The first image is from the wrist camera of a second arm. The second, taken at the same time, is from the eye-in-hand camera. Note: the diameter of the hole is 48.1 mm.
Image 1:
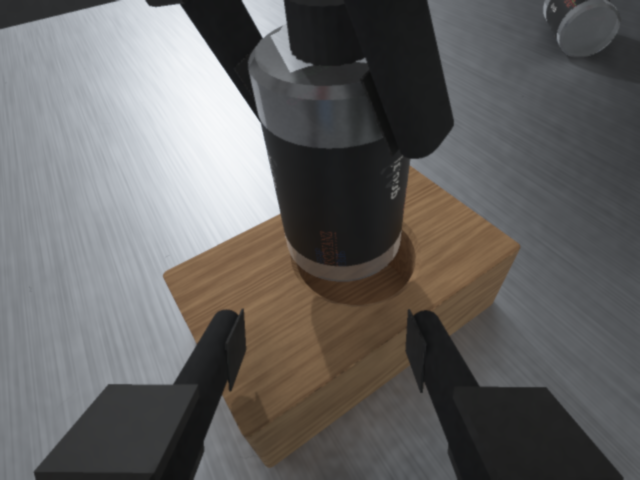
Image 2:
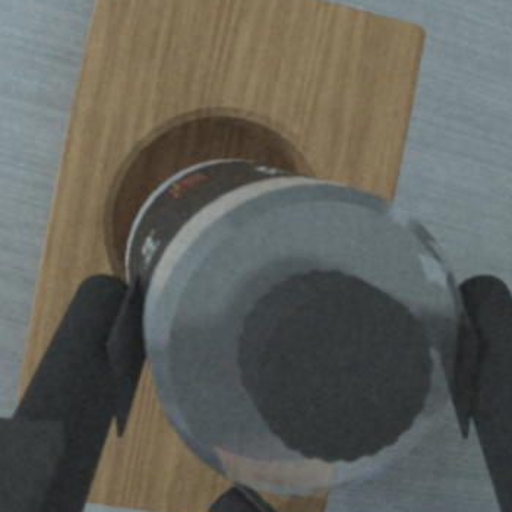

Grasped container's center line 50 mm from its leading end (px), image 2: [282, 314]

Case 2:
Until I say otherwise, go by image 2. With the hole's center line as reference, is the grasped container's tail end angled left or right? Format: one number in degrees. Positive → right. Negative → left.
0

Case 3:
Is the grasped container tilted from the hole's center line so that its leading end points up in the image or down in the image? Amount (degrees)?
Up, 1°
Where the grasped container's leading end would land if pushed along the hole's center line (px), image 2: [218, 252]
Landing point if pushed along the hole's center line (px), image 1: [343, 258]
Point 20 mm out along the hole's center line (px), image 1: [355, 215]
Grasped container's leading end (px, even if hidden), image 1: [343, 238]
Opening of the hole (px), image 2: [223, 226]
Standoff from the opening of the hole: 12 mm
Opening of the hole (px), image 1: [355, 250]

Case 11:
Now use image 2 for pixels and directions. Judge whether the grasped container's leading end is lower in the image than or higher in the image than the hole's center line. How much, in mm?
Lower, 6 mm

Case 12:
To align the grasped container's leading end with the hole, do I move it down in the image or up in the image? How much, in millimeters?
Up, 6 mm
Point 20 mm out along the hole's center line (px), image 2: [238, 236]
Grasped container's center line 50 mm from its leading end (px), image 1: [337, 121]
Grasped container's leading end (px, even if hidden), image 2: [227, 260]

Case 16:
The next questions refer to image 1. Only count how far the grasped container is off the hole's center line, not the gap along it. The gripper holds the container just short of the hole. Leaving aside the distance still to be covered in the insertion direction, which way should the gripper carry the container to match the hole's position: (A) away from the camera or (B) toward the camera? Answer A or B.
A

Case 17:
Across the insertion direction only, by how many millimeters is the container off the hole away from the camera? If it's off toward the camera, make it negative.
-4 mm
